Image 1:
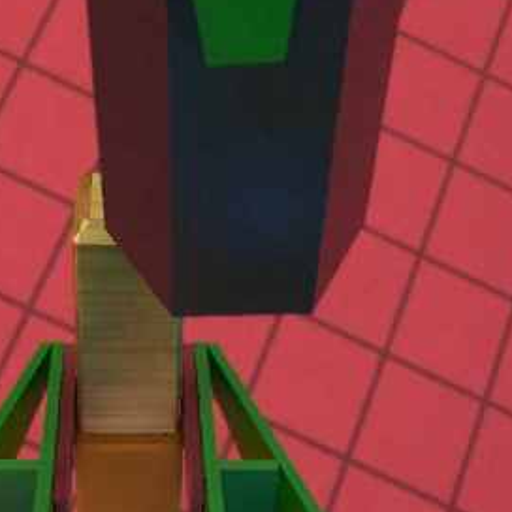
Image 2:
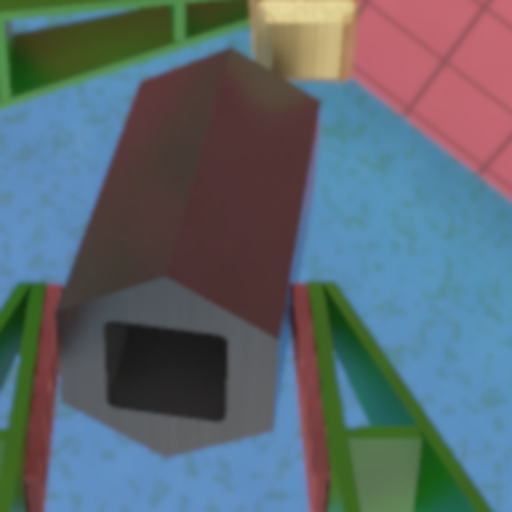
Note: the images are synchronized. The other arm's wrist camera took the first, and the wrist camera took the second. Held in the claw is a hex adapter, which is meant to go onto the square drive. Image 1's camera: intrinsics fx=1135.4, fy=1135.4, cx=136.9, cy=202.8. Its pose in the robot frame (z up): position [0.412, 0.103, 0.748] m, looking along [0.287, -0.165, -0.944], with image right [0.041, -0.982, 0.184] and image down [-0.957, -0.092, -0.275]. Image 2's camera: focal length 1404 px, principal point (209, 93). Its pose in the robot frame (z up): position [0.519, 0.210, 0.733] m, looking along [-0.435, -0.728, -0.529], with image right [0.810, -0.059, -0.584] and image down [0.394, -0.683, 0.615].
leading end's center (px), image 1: (234, 227)
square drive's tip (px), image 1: (130, 195)
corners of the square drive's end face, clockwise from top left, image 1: (85, 168), (175, 168), (178, 223), (81, 223)
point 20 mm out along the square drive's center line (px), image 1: (130, 36)
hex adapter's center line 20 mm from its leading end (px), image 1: (240, 81)
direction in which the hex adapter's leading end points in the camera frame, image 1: [0.03, 0.68, 0.73]
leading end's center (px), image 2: (228, 132)
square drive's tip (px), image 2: (306, 50)
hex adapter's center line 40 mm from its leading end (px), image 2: (171, 350)
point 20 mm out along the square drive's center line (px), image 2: (319, 151)
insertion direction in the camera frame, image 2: [-0.02, -0.61, 0.80]
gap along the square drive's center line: 3 mm
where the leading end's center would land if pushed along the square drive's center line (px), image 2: (228, 117)
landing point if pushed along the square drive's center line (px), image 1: (232, 250)
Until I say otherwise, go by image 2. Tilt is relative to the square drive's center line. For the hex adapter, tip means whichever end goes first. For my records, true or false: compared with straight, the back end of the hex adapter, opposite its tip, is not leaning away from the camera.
True
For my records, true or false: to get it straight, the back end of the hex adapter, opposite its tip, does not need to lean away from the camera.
False
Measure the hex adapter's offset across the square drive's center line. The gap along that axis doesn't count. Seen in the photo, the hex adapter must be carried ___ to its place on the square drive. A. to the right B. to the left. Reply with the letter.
A
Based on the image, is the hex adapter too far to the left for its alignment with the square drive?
Yes
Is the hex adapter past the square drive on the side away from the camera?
Yes
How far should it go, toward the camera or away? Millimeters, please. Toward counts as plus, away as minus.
+10 mm
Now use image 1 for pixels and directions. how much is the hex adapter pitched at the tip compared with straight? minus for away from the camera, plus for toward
-11°
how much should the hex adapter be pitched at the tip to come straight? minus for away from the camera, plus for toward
+11°
